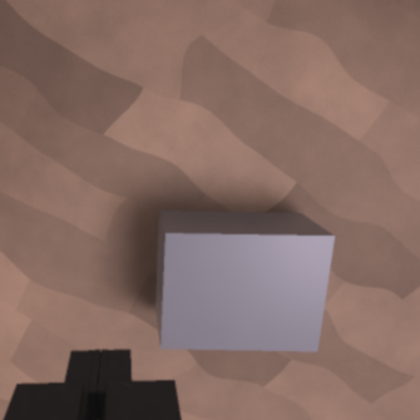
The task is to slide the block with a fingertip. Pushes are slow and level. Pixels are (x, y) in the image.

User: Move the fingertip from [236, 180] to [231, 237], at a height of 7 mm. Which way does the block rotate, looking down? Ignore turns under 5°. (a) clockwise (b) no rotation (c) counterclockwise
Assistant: b
